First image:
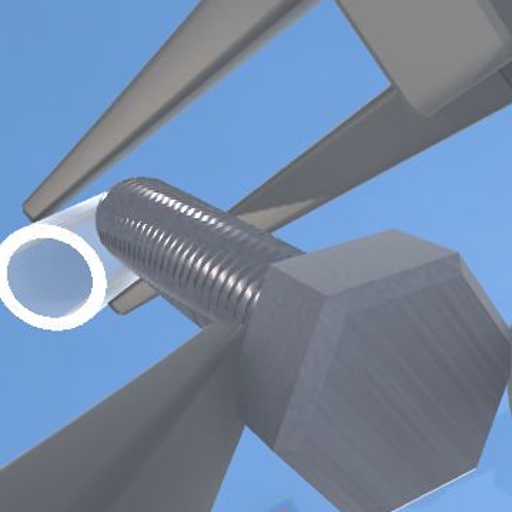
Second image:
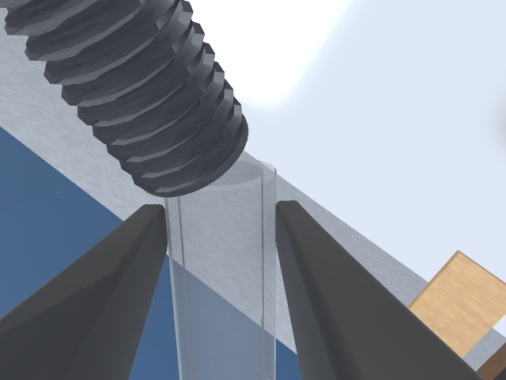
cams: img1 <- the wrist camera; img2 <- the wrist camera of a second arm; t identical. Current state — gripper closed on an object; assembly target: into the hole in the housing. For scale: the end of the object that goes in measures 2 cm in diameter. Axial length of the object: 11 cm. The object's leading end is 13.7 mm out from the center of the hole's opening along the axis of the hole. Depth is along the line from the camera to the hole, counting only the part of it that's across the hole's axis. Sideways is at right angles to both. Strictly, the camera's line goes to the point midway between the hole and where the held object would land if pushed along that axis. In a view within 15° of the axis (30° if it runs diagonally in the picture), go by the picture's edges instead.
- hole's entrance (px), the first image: [49, 278]
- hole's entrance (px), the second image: [219, 171]
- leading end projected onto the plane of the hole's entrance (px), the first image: [158, 207]
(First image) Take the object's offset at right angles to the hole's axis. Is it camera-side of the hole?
Yes.
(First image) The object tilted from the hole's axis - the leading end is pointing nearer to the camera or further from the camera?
further
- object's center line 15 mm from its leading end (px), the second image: [140, 72]
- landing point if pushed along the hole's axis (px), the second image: [197, 230]
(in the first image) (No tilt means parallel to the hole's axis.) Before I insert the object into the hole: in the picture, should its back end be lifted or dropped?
Lifted
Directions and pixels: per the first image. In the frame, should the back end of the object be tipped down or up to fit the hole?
up
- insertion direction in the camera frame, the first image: [-0.05, -0.28, 0.96]
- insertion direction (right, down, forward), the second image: [0.01, 0.94, 0.34]
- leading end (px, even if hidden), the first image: [139, 218]
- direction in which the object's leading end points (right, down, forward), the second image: [0.36, 0.62, 0.69]
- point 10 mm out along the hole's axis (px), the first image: [30, 289]
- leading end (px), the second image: [192, 150]
